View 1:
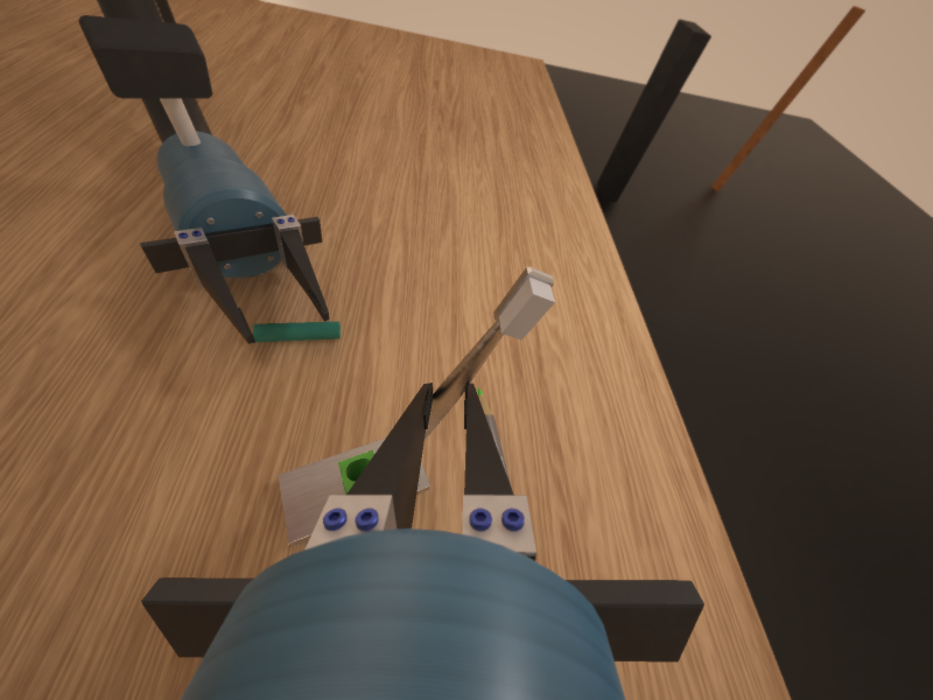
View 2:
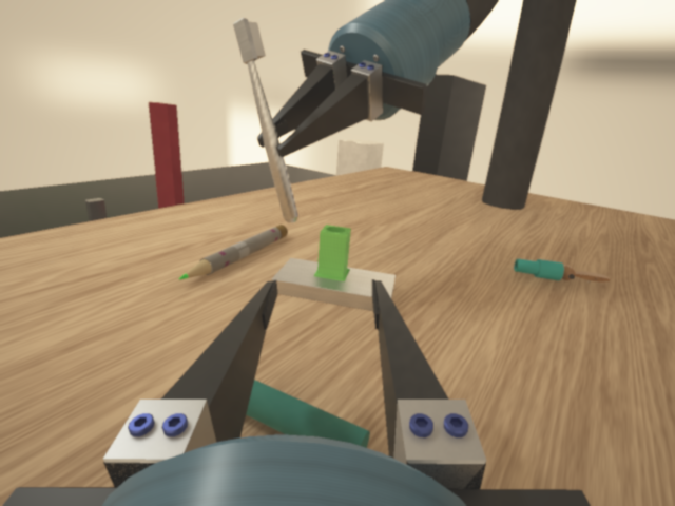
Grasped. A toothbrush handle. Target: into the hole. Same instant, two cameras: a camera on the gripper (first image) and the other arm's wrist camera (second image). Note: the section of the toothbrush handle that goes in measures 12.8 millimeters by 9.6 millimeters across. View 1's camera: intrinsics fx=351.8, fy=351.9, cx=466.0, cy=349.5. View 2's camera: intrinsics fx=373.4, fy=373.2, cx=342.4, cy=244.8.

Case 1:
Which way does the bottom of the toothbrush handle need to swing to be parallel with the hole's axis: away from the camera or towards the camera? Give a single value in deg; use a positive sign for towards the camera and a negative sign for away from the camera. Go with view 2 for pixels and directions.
-5

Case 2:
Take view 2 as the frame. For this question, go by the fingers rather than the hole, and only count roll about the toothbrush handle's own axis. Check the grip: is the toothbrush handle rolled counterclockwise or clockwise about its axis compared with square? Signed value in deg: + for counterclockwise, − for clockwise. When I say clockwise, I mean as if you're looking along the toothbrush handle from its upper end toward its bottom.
3

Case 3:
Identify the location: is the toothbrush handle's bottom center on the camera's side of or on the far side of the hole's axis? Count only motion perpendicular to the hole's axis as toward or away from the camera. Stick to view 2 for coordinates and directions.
Far side

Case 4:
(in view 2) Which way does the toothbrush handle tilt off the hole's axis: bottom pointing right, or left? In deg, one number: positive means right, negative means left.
17

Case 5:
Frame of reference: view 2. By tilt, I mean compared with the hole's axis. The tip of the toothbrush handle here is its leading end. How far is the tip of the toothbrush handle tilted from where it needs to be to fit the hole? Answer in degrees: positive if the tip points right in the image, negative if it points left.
+17°

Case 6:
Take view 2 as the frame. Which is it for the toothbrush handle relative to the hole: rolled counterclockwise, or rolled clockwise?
Clockwise
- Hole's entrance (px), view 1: [359, 469]
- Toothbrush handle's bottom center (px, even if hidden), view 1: [411, 441]
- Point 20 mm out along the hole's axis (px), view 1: [356, 459]
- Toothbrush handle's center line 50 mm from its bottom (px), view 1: [442, 401]
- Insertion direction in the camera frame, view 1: [-0.17, 0.56, 0.81]
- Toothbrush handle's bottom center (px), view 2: [292, 221]
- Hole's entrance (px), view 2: [335, 229]
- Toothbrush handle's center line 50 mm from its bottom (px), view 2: [275, 156]
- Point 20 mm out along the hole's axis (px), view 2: [337, 204]
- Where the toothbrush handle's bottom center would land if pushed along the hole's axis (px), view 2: [292, 225]
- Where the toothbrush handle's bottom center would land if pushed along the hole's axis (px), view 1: [411, 442]
